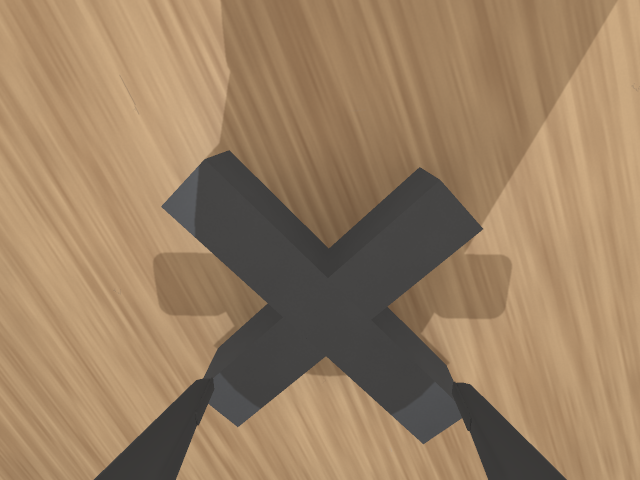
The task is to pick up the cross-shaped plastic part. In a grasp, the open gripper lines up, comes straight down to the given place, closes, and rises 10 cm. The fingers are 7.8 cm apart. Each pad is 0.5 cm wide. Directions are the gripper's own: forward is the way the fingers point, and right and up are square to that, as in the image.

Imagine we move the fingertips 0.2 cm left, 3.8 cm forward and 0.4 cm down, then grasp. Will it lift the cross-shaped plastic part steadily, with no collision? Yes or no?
Yes

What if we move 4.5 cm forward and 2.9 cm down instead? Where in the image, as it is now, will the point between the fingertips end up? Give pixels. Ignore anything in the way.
(331, 373)
